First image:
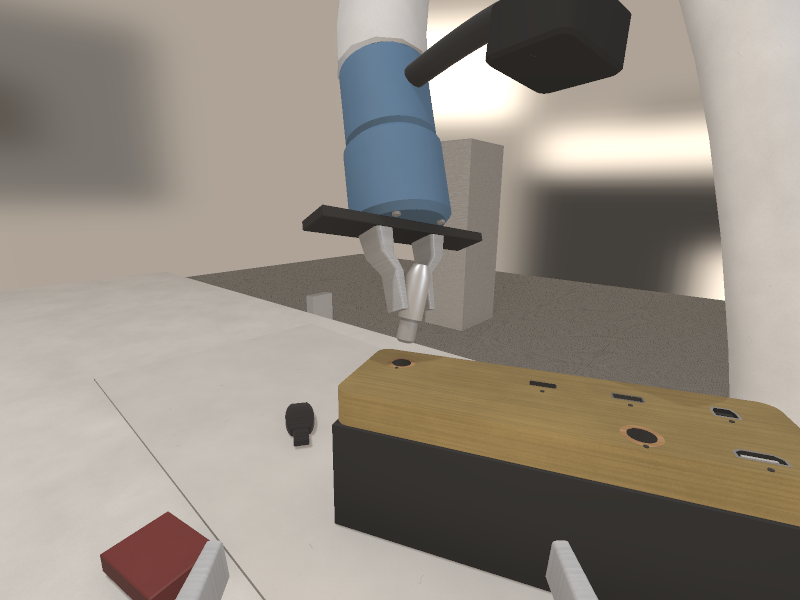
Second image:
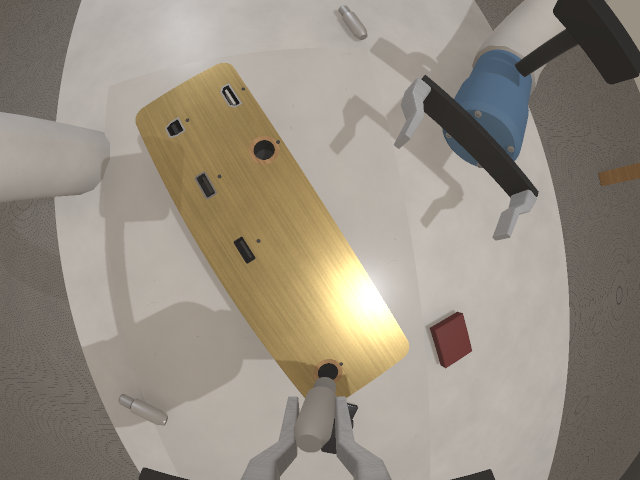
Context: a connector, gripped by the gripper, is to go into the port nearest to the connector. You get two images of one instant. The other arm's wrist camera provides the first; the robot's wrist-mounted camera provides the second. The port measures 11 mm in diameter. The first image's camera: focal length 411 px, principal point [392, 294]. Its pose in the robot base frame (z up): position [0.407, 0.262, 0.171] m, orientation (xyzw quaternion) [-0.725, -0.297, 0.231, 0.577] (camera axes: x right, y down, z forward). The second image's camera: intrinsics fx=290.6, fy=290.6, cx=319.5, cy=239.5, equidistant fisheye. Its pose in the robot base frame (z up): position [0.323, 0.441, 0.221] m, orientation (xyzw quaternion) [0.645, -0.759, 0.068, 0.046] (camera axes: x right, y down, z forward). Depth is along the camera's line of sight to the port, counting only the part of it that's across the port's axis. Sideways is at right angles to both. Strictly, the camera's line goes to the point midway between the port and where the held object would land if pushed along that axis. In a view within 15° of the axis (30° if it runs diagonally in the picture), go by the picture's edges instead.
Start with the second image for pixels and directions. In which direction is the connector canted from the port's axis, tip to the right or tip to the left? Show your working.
Tip at [325, 384]
30 mm back along its center line: [316, 419]
If it were straight, that would be at [338, 415]
The difference has a component of 22.6 px to the left
At about 2.49 px/mm, that's 22.6 / 2.49 = 9.1 mm
Its rear end leans asin(9.1 / 30) = 18° that way, so its tip points to the right
Answer: Right
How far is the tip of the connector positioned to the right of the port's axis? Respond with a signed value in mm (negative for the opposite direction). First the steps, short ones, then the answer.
Tip at [325, 384], port at [328, 372]
Gap along the axis ≈ 11.3 mm
Pushed straight in, it lands at [321, 375]
Its miss has a component of 7.0 px to the left
Scale that way ≈ 1.89 px/mm
Offset = 7.0 / 1.89 = 3.7 mm
Answer: -3.7
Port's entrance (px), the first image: [401, 362]
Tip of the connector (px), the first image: [404, 342]
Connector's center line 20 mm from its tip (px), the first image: [411, 308]
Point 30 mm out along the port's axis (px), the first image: [402, 312]
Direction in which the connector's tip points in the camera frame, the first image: [-0.21, 0.98, -0.01]
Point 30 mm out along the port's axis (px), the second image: [340, 398]
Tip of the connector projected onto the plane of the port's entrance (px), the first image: [404, 360]
